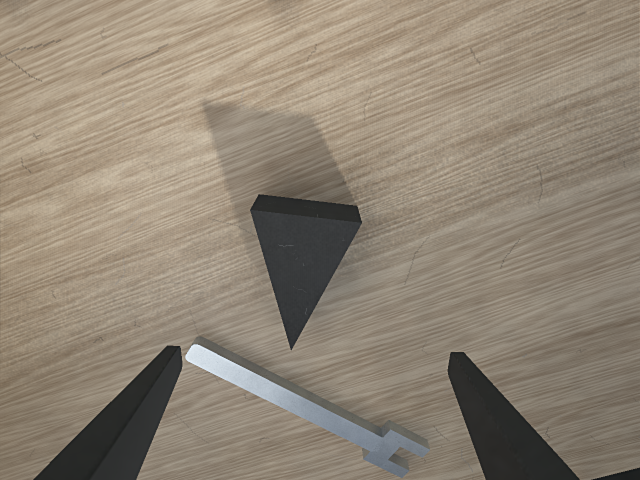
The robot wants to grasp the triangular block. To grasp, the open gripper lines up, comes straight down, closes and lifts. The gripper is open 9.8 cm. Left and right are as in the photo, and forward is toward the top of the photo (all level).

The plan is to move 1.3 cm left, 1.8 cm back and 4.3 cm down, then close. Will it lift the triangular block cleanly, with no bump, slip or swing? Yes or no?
No

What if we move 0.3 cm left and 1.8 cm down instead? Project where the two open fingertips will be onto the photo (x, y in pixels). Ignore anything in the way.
[189, 328] and [429, 333]

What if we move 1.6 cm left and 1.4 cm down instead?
[153, 333] and [398, 338]
